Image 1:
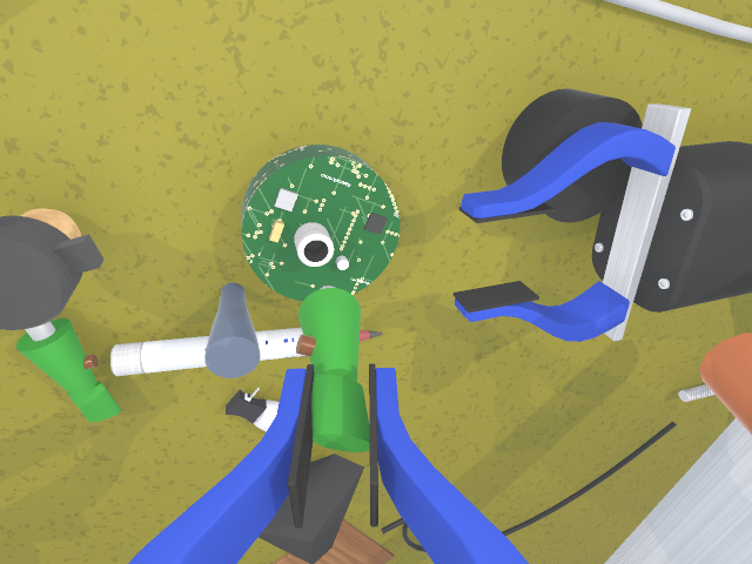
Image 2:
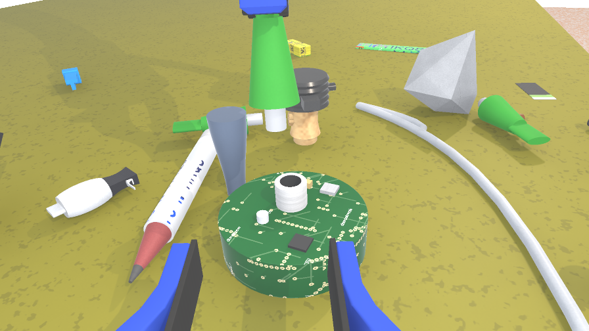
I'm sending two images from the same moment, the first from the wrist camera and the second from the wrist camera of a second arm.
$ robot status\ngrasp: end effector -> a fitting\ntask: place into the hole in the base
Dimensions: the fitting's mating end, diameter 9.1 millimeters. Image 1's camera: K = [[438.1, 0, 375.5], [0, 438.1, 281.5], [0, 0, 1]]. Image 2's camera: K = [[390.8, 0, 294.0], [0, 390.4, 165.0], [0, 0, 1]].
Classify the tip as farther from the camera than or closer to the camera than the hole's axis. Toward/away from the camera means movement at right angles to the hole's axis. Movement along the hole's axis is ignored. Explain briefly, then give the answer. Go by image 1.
Image 1: tip at x=328, y=295, hole at x=316, y=251
Image 2: tip at x=276, y=128, hole at x=290, y=180
Let g be the gap along the axis, d the offset away from image 1's camera, and s the offset to the right in image 1
s ≈ -1.3 mm
In image 1 it looks 17.1 mm out along the axis: 0.46 g + 0.89 d + 0.01 s = 17.1
In image 2 it looks 23.3 mm out along the axis: 0.83 g - 0.1 d - 0.54 s = 23.3
Solving: g = 27.8 mm, d = 4.9 mm
=> farther

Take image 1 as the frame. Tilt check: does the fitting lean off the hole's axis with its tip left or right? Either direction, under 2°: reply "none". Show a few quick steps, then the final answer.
Tip at x=328, y=295
50 mm back along its center line: x=338, y=393
If it were straight, that would be at x=359, y=387
The difference has a component of 21.9 px left
At about 3.58 px/mm, that's 21.9 / 3.58 = 6.1 mm
Its tail end leans asin(6.1 / 50) = 7° that way, so its tip points right
=> right

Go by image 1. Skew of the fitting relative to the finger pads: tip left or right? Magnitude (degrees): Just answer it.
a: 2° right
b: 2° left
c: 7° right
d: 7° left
d
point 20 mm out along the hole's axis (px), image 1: x=324, y=274
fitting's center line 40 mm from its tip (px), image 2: x=269, y=33
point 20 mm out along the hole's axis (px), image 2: x=288, y=143
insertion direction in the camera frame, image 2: [0.04, 0.85, 0.52]
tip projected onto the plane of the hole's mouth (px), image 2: x=280, y=181
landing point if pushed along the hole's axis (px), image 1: x=316, y=261
